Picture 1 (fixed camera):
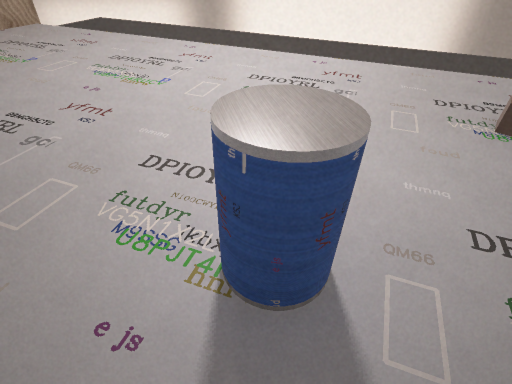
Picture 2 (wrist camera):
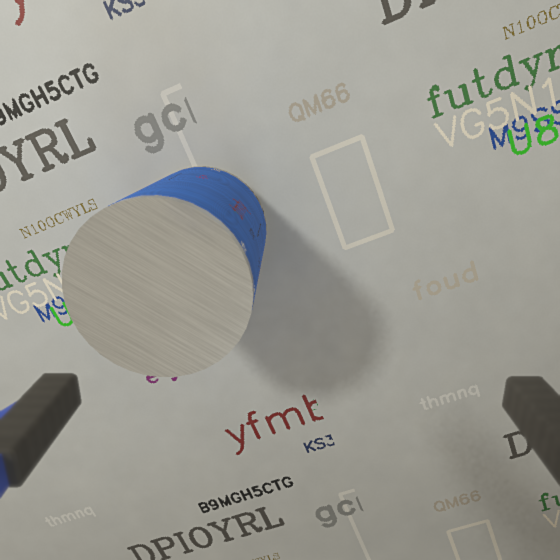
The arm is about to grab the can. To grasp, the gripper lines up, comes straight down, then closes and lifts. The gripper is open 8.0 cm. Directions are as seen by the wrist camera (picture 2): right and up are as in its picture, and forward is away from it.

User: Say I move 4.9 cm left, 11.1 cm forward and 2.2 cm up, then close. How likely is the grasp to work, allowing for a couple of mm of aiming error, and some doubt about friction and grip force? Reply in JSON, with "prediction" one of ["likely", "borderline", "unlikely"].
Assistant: {"prediction": "likely"}

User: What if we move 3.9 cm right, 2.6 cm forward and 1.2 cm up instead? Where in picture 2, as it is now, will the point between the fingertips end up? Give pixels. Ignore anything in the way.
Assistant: (446, 317)

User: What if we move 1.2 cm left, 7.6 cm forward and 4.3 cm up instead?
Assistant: (250, 217)
